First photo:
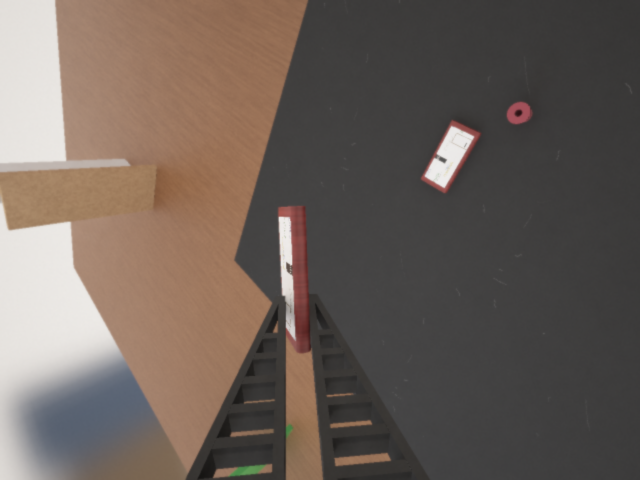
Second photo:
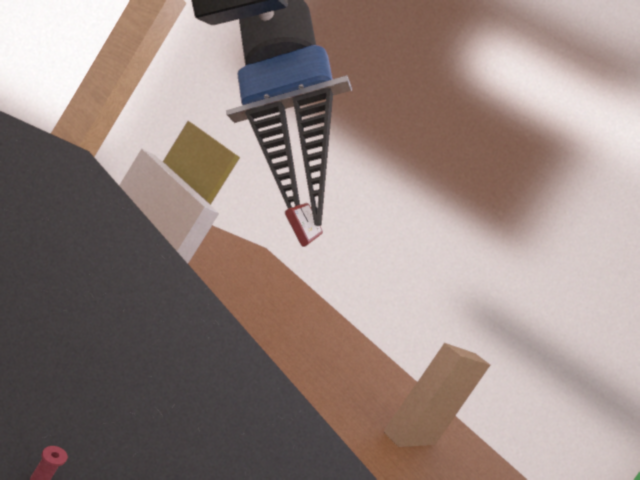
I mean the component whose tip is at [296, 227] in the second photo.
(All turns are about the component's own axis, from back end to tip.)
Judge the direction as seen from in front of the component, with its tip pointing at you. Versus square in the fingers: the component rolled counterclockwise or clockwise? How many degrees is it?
counterclockwise, 14°

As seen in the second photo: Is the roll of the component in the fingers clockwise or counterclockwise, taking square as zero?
counterclockwise

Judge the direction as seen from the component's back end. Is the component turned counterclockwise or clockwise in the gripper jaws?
clockwise

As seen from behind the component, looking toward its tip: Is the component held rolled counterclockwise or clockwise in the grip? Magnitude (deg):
clockwise, 14°

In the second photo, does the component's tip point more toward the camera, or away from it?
toward
